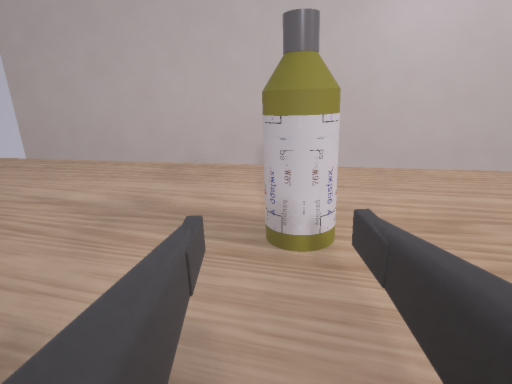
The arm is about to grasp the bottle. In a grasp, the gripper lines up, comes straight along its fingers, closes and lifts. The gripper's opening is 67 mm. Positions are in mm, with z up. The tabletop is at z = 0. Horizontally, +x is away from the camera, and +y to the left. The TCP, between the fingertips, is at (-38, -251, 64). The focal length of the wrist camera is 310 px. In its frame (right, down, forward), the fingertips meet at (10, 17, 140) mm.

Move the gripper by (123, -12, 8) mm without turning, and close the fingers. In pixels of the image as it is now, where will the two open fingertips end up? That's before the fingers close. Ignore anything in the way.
(242, 162) and (323, 159)

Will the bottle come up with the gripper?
No

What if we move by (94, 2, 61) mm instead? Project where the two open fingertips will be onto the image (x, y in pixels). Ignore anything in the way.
(215, 95) and (312, 92)

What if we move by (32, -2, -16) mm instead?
(218, 235) and (336, 230)

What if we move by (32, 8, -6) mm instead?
(200, 220) and (320, 216)

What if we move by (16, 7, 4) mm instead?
(194, 213) and (328, 208)
